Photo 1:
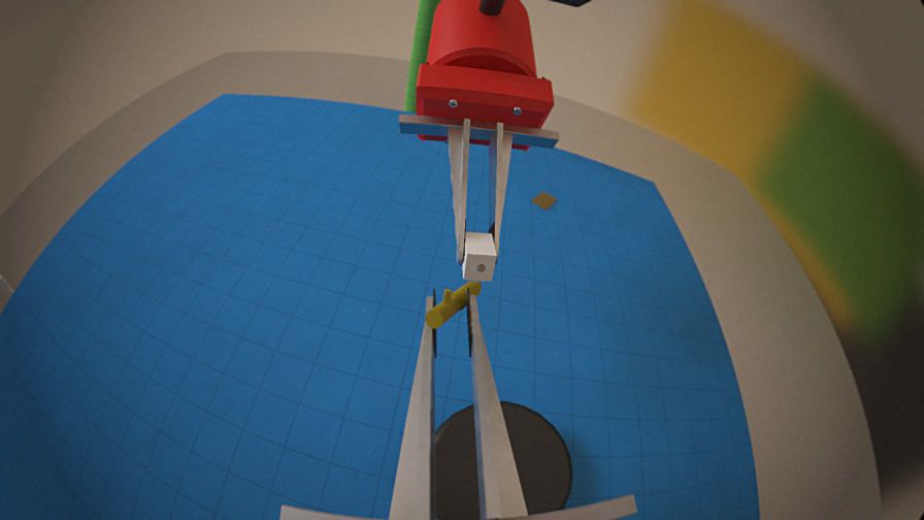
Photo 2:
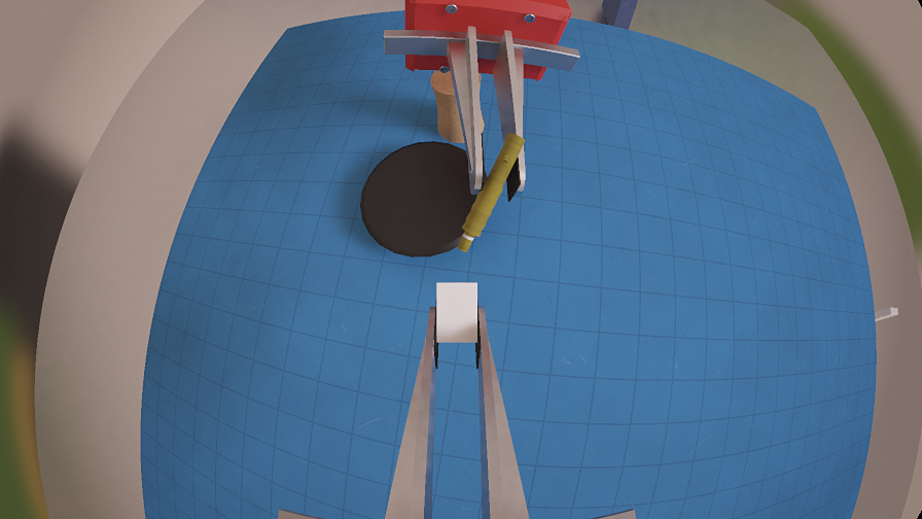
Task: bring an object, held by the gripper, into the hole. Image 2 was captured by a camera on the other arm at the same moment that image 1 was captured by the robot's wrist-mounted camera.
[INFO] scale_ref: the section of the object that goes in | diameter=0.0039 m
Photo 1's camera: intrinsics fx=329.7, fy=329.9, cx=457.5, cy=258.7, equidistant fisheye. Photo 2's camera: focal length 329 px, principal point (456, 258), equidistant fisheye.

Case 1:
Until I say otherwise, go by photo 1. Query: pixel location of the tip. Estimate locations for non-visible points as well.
(477, 285)
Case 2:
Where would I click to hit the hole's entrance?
(481, 268)
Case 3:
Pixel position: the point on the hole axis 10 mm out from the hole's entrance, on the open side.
(483, 281)
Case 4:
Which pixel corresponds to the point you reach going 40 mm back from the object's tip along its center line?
(438, 315)
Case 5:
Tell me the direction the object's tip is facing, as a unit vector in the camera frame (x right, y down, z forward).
[0.36, -0.17, 0.92]
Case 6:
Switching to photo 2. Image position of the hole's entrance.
(455, 283)
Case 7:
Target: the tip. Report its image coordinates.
(462, 249)
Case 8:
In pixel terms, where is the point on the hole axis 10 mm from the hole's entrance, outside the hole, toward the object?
(455, 254)
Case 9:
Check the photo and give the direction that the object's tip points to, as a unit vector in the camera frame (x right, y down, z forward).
[-0.42, 0.87, 0.26]
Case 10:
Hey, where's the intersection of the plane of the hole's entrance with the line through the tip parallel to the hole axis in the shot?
(462, 283)
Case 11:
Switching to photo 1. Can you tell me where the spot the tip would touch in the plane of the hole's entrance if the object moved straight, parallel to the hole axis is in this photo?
(475, 269)
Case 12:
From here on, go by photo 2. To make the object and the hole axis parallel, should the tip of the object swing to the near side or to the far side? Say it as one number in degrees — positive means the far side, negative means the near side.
-21.6
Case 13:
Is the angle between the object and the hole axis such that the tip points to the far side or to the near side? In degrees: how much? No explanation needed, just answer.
Far side, 21.6°
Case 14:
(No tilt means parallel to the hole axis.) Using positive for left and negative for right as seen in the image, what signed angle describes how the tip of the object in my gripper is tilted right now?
25.2°
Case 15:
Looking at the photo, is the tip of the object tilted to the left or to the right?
To the left.
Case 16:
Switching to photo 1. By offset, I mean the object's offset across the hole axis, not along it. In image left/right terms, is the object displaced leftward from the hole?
Yes
